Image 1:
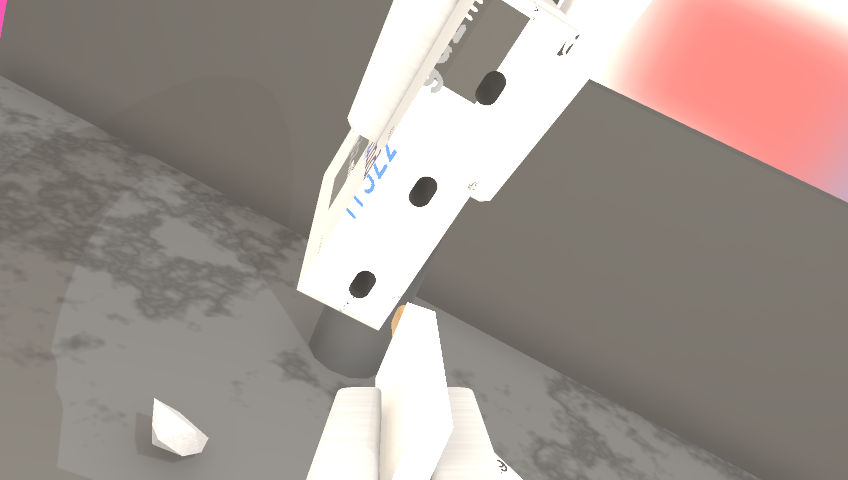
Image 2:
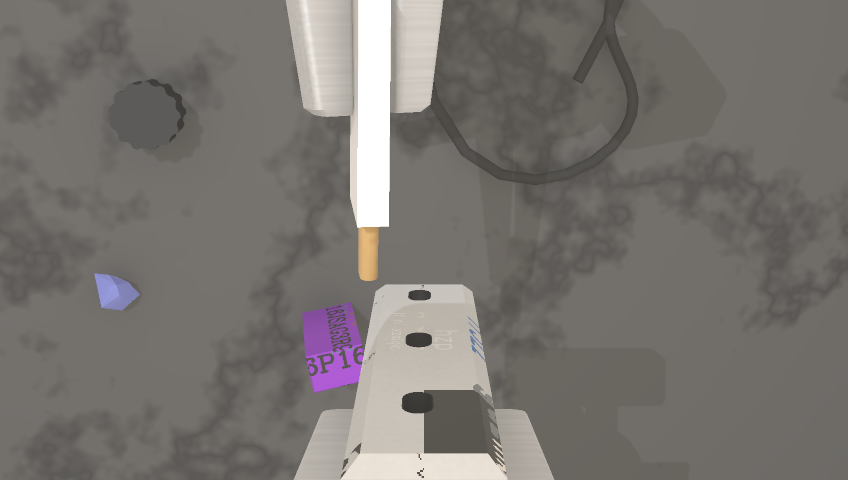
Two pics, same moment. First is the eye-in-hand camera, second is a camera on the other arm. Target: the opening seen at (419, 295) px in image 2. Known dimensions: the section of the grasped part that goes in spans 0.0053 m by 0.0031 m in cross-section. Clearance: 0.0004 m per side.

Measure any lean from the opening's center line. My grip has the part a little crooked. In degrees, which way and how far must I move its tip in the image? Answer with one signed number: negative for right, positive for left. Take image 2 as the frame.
-2°

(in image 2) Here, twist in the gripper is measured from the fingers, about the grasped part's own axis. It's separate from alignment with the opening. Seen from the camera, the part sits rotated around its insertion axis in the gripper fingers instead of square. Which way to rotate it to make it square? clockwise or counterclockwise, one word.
counterclockwise

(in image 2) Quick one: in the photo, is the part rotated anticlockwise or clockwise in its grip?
It's rotated clockwise in its grip.
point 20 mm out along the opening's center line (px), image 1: [356, 346]
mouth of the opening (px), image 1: [362, 284]
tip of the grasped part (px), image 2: [368, 274]
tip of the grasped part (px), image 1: [402, 317]
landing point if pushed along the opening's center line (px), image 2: [368, 294]

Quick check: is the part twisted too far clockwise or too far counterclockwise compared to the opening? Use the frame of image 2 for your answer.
counterclockwise

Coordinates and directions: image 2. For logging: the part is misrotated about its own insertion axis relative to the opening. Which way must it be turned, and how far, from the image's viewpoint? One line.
clockwise 9 degrees

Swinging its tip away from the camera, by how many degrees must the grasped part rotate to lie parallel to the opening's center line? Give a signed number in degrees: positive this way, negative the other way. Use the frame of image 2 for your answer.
-8

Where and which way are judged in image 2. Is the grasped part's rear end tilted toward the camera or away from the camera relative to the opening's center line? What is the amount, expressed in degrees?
toward, 8°

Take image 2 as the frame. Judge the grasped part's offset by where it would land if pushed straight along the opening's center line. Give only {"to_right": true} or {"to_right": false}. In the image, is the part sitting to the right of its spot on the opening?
{"to_right": false}

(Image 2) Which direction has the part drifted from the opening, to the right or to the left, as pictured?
It has drifted to the left.
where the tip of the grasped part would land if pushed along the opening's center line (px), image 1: [402, 307]

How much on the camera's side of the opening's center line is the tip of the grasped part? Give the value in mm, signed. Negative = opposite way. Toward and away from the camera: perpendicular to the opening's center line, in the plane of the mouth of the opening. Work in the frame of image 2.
-0.9
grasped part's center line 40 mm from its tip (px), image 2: [369, 31]
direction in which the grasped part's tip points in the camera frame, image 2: [-0.03, 0.93, 0.37]
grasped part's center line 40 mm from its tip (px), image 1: [413, 438]
